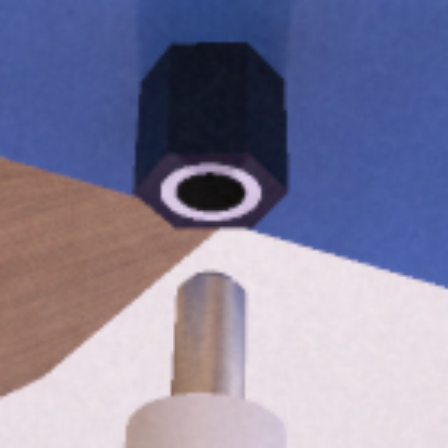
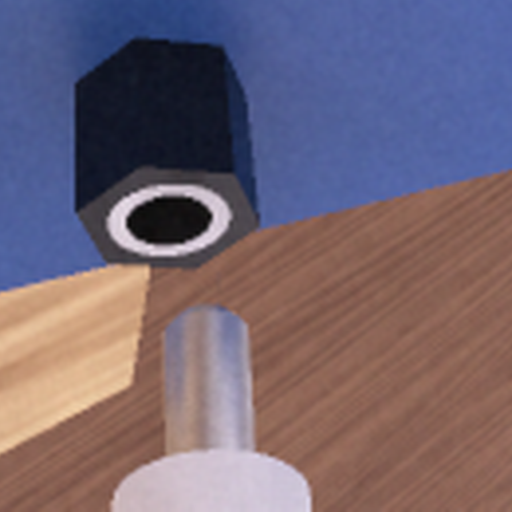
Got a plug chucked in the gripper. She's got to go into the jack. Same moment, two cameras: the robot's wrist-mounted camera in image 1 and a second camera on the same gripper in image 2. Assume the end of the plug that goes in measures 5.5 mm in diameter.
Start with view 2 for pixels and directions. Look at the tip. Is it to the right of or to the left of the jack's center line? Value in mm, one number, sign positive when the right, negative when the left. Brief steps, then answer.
Tip at (205, 321), jack at (169, 220)
Gap along the axis ≈ 6.1 mm
Pushed straight in, it lands at (199, 234)
Its miss has a component of 29.4 px to the right
Scale that way ≈ 14.79 px/mm
Offset = 29.4 / 14.79 = 2.0 mm
Final answer: 2.0

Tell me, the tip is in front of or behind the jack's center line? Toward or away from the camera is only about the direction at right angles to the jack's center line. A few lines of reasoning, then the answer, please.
View 2: tip at (205, 321), jack at (169, 220)
View 1: tip at (211, 284), jack at (210, 192)
Let g be the gap along the axis, d the offset away from view 2's camera, and s the offset to the right in view 2
s ≈ 2.0 mm
In view 2 it looks 6.2 mm out along the axis: 0.84 g + 0.54 d - 0.01 s = 6.2
In view 1 it looks 0.2 mm across the axis (right is positive): -0.66 d + 0.75 s = 0.2
Solving: g = 6.1 mm, d = 2.0 mm
Final answer: Behind

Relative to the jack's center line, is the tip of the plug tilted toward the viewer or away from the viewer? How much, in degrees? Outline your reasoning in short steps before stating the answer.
Tip at (205, 321)
10 mm back along its center line: (211, 482)
If it were straight, that would be at (217, 482)
The difference has a component of 1.0 px toward the viewer
At about 8.16 px/mm, that's 1.0 / 8.16 = 0.1 mm
Its tail end leans asin(0.1 / 10) = 1° that way, so its tip points away from the viewer
Final answer: Away, 1 deg
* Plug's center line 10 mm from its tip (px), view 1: (207, 418)
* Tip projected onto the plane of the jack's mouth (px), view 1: (212, 211)

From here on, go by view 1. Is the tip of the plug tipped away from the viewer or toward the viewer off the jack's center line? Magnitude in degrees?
Away, 2 deg
